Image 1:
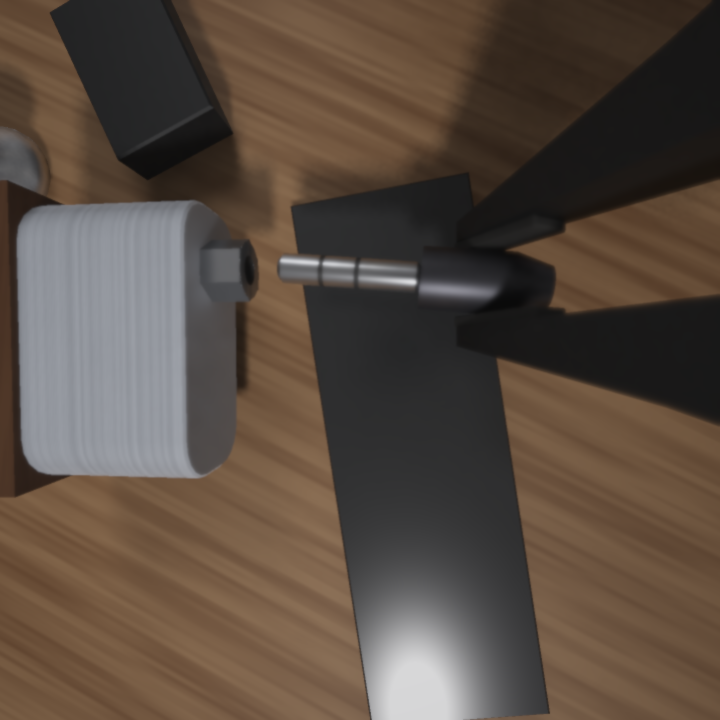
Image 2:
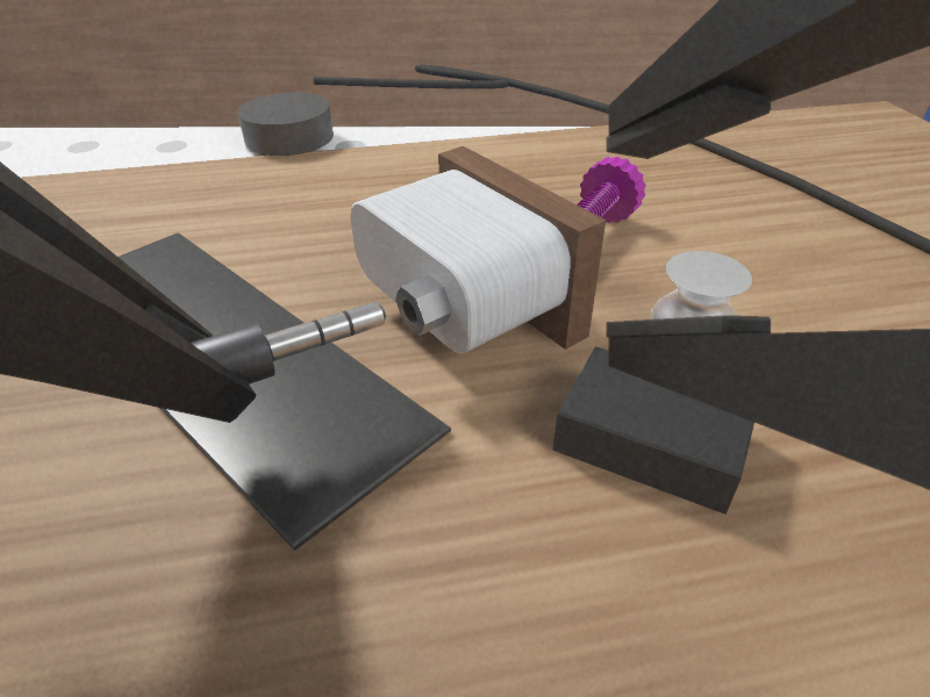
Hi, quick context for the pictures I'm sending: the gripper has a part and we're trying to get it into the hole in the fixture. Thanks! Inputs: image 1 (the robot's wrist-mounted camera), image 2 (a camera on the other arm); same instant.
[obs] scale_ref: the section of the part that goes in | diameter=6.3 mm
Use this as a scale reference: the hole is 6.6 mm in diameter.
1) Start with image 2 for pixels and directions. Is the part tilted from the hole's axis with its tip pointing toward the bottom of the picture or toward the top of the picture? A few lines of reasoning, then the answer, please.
Tip at [382, 312]
30 mm back along its center line: [264, 349]
If it were straight, that would be at [270, 361]
The difference has a component of 13.1 px toward the top of the picture
At about 4.36 px/mm, that's 13.1 / 4.36 = 3.0 mm
Its rear end leans asin(3.0 / 30) = 6° that way, so its tip points toward the bottom of the picture
So: down

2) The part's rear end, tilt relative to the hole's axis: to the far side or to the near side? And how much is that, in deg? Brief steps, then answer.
Tip at [382, 312]
30 mm back along its center line: [264, 349]
If it were straight, that would be at [270, 361]
The difference has a component of 1.1 px to the far side
At about 0.91 px/mm, that's 1.1 / 0.91 = 1.2 mm
Its rear end leans asin(1.2 / 30) = 2° that way, so its tip points to the near side
So: 2 deg to the far side

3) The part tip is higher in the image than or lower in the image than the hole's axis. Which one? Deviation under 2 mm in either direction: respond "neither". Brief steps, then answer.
Tip at [382, 312], hole at [409, 311]
Gap along the axis ≈ 8.0 mm
Pushed straight in, it lands at [408, 301]
Its miss has a component of 10.1 px toward the top of the picture
Scale that way ≈ 3.88 px/mm
Offset = 10.1 / 3.88 = 2.6 mm
So: higher

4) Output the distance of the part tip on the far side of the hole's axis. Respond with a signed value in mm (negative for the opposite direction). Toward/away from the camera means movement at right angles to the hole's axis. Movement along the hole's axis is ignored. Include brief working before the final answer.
Image 2: tip at [382, 312], hole at [409, 311]
Image 1: tip at [280, 267], hole at [249, 270]
Let g be the gap along the axis, d the offset away from image 2's camera, and s the offset downward in image 2
s ≈ -2.6 mm
In image 2 it looks 6.5 mm out along the axis: 0.91 g + 0.41 d = 6.5
In image 1 it looks -0.4 mm across the axis (down is positive): 0.87 d - 0.5 s = -0.4
Solving: g = 8.0 mm, d = -2.0 mm
So: -2.0
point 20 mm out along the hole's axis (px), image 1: [338, 268]
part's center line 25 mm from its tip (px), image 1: [396, 276]
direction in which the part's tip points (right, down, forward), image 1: [-0.99, -0.10, 0.14]
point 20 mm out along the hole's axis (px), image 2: [342, 341]
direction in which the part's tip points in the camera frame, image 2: [0.85, -0.31, 0.43]
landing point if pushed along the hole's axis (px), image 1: [244, 268]
